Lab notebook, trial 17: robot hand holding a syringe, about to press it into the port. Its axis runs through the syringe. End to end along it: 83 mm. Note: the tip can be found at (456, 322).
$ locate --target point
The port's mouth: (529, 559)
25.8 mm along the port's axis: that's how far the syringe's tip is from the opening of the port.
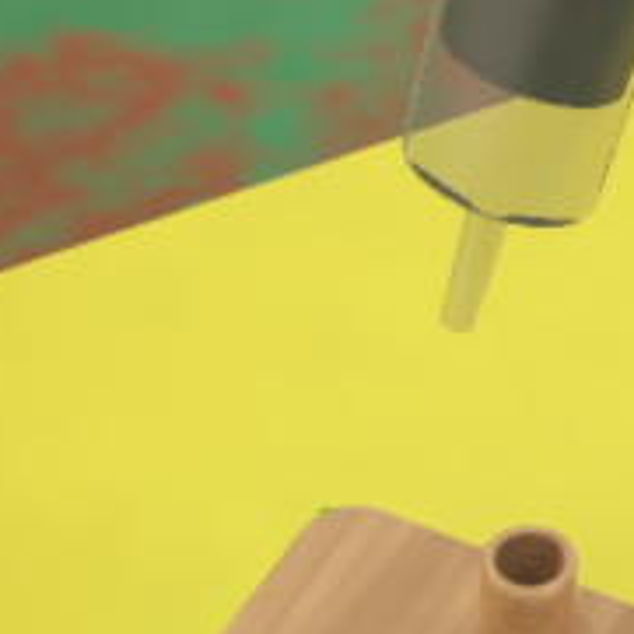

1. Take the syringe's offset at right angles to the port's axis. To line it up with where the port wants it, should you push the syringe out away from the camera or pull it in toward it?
Pull in
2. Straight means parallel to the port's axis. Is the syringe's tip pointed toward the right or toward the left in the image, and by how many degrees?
Toward the left, 14.7°
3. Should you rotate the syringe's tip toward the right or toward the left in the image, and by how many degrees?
Toward the right, 14.7°
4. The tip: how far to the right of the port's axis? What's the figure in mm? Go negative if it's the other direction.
-7.2
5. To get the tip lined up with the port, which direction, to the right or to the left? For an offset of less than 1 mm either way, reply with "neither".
Right
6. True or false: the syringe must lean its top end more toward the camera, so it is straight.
True
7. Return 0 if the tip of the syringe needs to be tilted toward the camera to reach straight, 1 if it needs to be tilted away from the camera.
1
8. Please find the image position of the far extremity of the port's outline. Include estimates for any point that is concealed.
(529, 532)
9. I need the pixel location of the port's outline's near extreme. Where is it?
(529, 586)
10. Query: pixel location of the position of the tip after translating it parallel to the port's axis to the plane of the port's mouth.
(458, 529)
